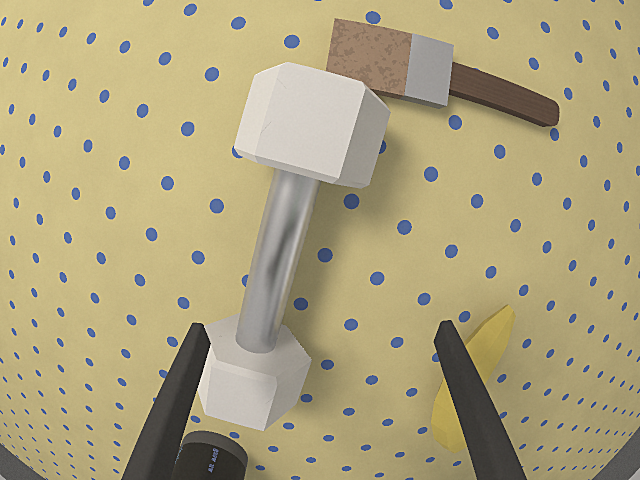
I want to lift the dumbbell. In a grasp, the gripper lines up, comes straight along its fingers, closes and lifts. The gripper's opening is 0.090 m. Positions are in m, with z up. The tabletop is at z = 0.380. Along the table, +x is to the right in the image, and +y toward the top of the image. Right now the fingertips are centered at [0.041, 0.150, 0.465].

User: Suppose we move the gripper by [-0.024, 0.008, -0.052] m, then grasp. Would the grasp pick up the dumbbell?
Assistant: No
